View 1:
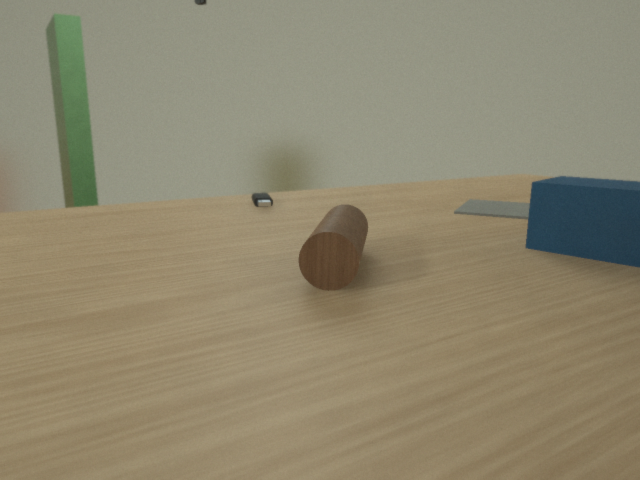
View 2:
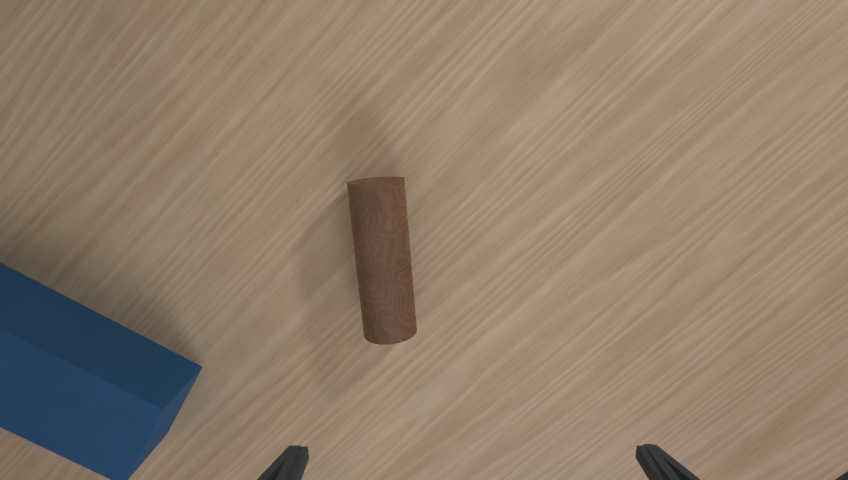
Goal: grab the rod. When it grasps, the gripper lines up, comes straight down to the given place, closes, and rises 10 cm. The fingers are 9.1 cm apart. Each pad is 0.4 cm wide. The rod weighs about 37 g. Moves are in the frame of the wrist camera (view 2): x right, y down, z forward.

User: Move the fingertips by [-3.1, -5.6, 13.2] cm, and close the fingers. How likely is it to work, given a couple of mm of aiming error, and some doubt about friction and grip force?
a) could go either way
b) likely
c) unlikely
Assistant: b

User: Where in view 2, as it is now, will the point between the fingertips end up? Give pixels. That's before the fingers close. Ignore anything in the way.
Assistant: [391, 246]

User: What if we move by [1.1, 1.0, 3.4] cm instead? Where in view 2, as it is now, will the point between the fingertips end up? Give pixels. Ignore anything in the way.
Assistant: [491, 436]

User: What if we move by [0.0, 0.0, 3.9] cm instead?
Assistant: [460, 403]

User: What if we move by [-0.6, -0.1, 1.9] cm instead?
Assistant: [447, 422]

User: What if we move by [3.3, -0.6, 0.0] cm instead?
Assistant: [588, 430]
